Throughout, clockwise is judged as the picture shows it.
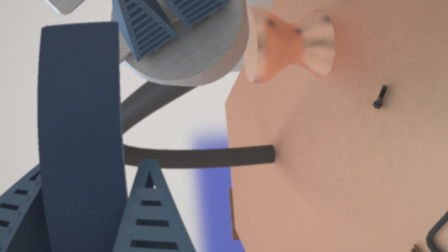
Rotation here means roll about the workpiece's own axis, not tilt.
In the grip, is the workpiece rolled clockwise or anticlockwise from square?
Clockwise
